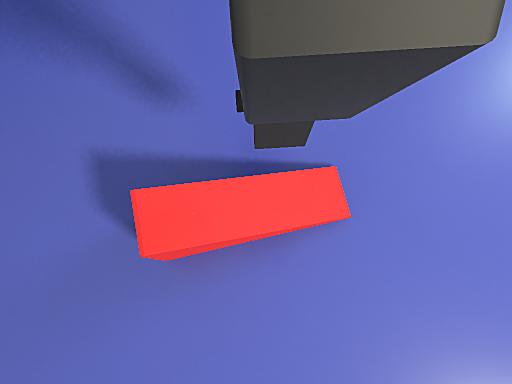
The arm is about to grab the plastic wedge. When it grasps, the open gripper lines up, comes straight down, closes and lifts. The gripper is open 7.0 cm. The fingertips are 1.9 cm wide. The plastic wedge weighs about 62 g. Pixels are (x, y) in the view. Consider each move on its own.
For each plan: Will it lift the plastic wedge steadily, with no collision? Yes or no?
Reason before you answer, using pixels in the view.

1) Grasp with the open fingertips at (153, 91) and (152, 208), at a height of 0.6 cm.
Way in: a finger hits the plastic wedge at (137, 211).
Answer: No

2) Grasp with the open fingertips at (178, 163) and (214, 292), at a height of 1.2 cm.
Way in: clear.
The fingers overlap it by 2.7 cm from their tips.
Width at the pads: 3.0 cm
Once gripped, the pads press on it head-on.
Weight: about 62 g
Center of mass: (224, 214), 1.6 cm horizontally from the middle of where it's gripped
The pads can hold that.
Answer: Yes

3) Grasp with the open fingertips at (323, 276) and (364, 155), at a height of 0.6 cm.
Way in: clear.
The fingers overlap it by 0.4 cm from their tips.
They meet a corner or a slope.
That's too steep for friction to hold.
Answer: No

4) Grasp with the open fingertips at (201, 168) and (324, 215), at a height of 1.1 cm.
Way in: clear.
The fingers overlap it by 1.9 cm from their tips.
They meet a corner or a slope.
That's too steep for friction to hold.
Answer: No

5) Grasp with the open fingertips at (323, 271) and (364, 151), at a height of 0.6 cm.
Way in: clear.
The fingers overlap it by 0.4 cm from their tips.
They meet a corner or a slope.
That's too steep for friction to hold.
Answer: No
